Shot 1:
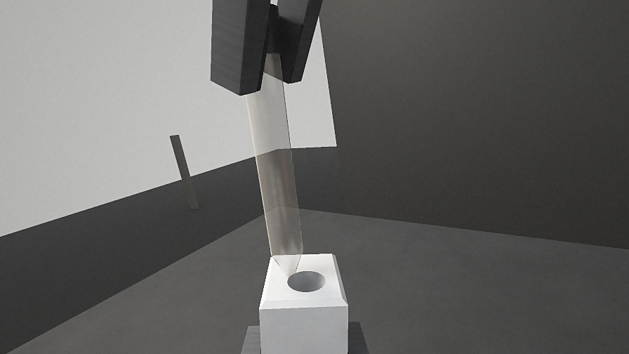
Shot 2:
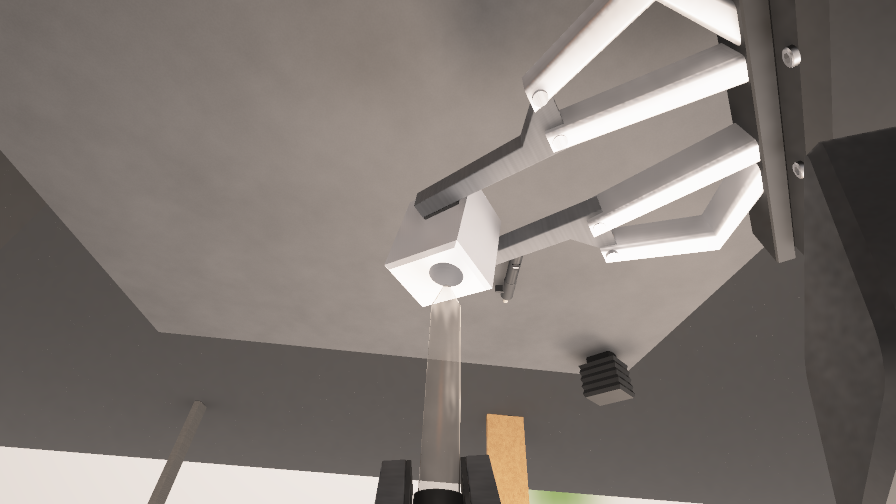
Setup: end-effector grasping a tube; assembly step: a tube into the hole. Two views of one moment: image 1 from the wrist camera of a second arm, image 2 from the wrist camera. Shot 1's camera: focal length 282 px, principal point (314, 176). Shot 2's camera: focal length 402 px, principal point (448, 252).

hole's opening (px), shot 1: (306, 280)
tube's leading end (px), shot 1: (290, 275)
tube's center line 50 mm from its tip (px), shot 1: (268, 116)
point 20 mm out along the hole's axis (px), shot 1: (305, 219)
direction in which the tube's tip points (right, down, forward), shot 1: [0.09, 0.95, 0.31]
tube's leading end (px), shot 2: (446, 286)
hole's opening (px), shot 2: (446, 275)
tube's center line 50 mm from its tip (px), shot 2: (441, 433)
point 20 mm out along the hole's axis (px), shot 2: (434, 322)
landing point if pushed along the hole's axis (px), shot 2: (446, 286)
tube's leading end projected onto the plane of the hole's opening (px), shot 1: (290, 276)
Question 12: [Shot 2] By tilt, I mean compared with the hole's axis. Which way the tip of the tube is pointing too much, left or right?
It points too much to the left.
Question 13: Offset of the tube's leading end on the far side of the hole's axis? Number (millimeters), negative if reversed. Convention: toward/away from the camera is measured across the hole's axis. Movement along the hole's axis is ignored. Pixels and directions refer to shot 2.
5.6
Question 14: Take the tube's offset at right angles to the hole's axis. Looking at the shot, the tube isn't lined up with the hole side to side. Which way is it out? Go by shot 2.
Right
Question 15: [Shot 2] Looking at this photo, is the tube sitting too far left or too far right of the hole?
It's sitting too far right.
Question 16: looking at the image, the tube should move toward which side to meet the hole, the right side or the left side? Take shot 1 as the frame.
the right side
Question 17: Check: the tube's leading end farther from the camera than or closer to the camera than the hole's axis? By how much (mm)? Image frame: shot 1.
farther, 2.9 mm
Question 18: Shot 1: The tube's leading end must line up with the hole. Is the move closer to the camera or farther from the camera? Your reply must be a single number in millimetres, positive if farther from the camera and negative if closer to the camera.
-2.9
